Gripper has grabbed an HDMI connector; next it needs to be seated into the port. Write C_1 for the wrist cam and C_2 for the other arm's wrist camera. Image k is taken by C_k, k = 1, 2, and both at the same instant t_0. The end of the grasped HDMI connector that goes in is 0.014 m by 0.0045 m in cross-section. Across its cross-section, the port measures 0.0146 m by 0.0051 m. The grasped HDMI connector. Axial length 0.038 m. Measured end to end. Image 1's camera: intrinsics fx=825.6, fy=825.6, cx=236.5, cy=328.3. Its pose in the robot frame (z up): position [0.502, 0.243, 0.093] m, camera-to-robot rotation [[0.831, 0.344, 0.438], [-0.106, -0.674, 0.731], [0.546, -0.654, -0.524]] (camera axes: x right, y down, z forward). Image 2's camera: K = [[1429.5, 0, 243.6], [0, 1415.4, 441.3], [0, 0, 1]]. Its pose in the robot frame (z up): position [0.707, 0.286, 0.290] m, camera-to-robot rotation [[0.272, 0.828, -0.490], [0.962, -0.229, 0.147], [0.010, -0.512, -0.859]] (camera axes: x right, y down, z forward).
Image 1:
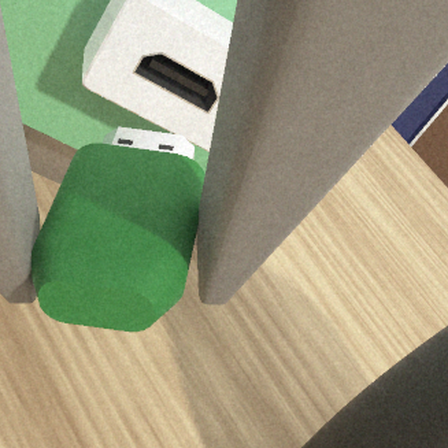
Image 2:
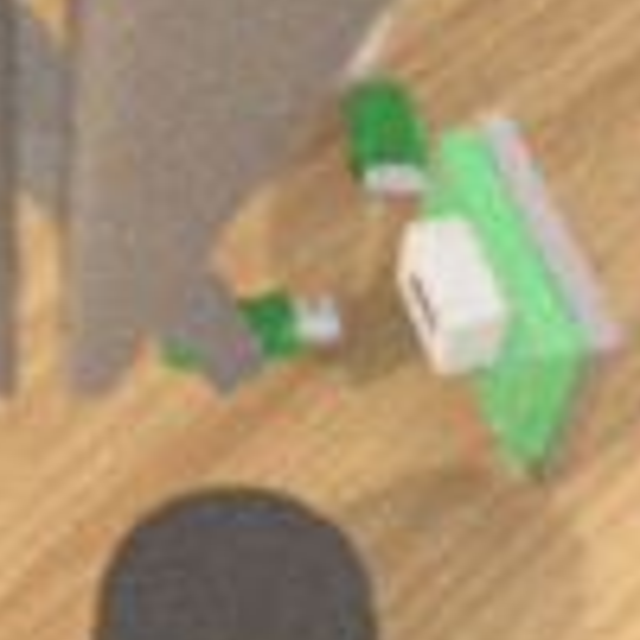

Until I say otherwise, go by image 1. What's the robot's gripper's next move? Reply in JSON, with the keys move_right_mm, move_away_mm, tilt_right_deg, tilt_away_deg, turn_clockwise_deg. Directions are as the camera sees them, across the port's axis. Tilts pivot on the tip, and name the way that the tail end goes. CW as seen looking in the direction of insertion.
{"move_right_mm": 5.6, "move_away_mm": -1.1, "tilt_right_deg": 12, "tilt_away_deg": -1, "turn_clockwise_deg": 28}

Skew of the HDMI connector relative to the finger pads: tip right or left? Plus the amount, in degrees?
right, 11 degrees
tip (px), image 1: [150, 142]
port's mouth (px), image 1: [179, 80]
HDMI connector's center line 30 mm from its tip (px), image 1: [110, 264]
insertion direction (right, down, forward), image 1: [-0.11, -0.67, 0.73]
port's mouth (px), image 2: [423, 300]
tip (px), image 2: [335, 315]
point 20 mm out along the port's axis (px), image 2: [334, 320]
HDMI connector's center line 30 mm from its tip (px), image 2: [199, 336]
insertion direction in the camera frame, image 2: [0.96, -0.23, 0.15]
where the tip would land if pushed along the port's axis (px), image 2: [414, 297]
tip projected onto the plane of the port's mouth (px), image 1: [147, 88]
